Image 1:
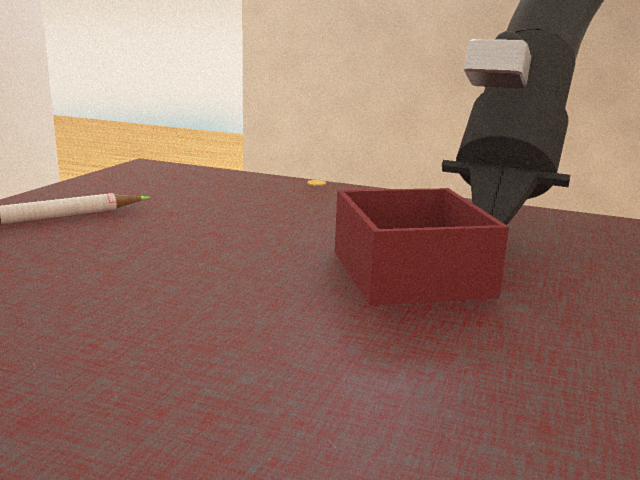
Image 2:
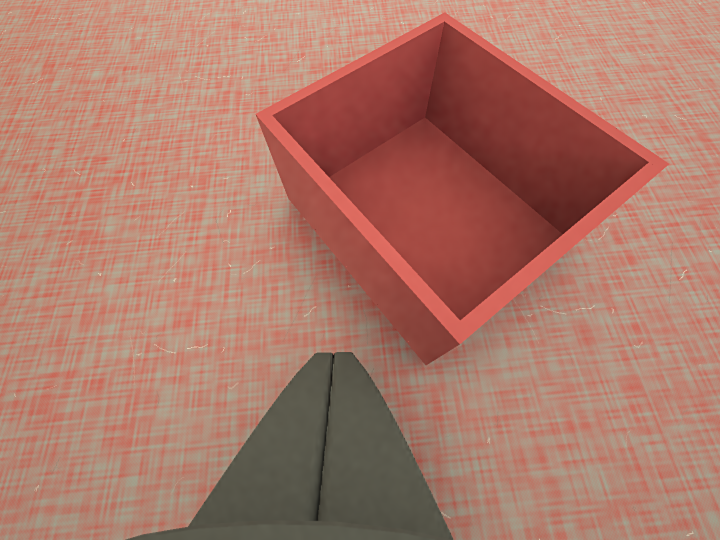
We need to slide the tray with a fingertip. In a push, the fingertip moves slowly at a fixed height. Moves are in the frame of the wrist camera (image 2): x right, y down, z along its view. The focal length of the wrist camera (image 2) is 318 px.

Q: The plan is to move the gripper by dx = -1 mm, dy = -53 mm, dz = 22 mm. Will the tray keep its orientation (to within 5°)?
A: No
